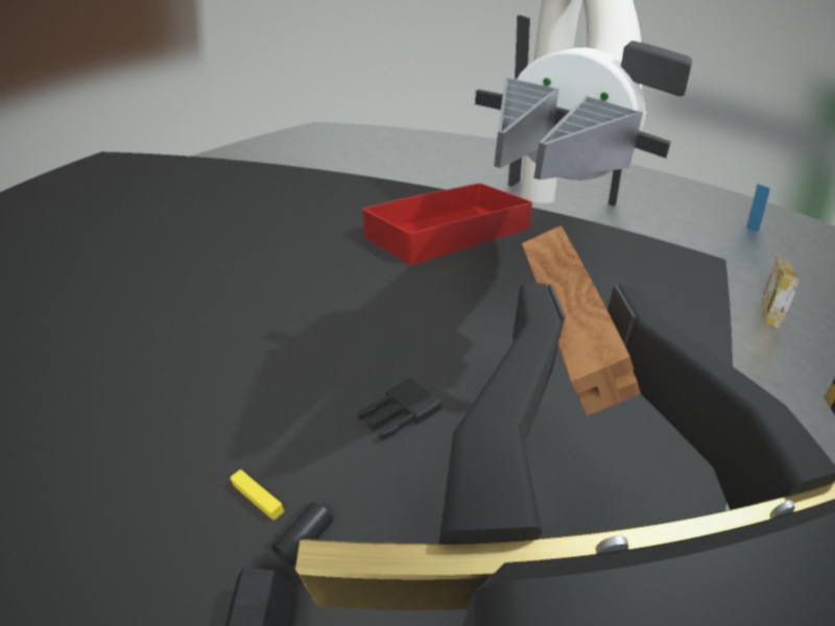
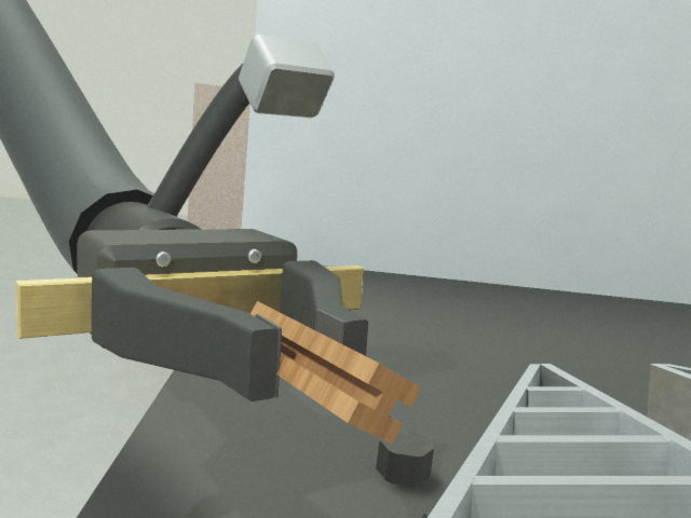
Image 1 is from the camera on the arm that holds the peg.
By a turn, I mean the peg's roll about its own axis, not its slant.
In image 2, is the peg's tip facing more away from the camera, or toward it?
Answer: Toward
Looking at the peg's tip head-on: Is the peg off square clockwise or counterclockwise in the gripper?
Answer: Clockwise
